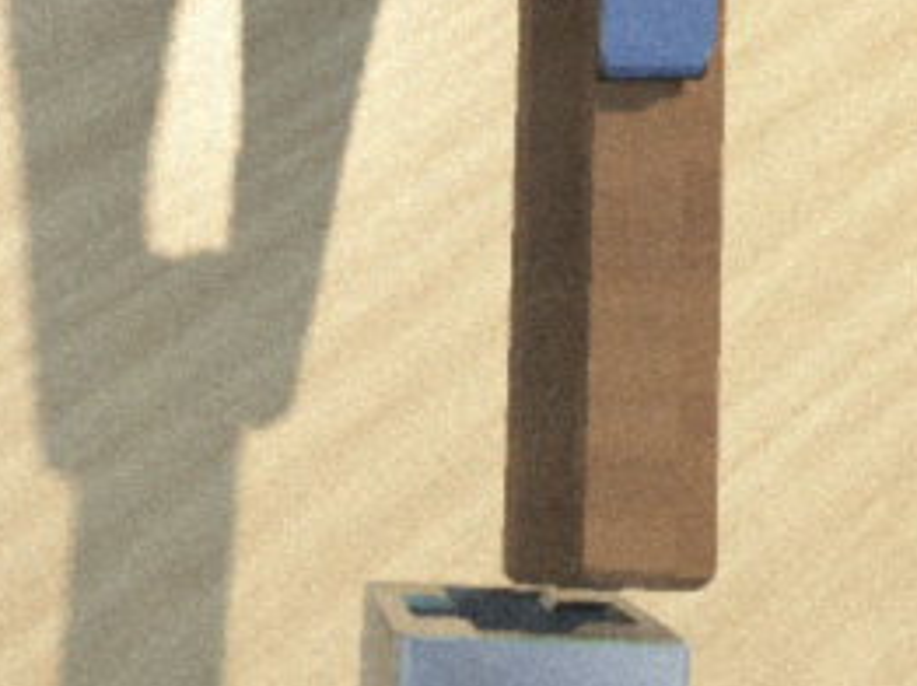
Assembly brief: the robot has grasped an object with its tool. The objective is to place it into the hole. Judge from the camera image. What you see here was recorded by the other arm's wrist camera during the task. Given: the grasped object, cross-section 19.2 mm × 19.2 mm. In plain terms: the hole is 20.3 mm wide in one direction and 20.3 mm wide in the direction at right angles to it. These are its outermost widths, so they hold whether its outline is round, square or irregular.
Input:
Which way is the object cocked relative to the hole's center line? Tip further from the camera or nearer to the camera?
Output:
nearer
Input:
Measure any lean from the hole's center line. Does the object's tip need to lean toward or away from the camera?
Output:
It needs to lean away from the camera.
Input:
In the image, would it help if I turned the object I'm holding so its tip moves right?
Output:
No
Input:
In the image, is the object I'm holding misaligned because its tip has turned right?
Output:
Yes
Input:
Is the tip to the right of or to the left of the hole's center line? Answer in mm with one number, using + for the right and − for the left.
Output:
9
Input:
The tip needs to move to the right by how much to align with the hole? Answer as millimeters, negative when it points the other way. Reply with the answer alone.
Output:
-9
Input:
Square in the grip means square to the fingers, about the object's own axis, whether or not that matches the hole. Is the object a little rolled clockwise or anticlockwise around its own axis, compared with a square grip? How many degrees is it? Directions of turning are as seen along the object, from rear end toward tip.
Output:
7° anticlockwise
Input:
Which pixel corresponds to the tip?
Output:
x=605, y=587
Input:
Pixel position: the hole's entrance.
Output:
x=514, y=608
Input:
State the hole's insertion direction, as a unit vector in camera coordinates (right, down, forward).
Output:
[-0.03, 0.99, 0.13]
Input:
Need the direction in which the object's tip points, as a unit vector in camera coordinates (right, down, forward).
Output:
[-0.05, 0.99, -0.09]
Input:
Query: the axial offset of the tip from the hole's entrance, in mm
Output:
3
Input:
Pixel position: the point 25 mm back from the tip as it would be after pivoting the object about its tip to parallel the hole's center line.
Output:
x=622, y=335
